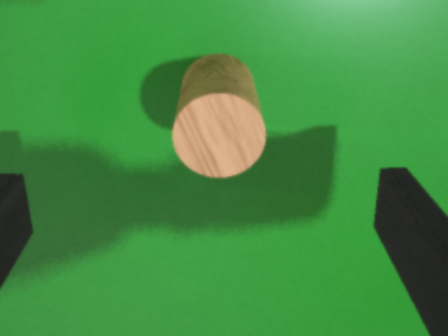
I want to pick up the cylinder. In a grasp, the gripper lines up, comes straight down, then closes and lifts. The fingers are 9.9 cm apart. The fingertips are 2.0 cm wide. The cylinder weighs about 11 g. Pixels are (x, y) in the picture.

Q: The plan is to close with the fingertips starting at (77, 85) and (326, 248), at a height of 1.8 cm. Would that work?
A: No
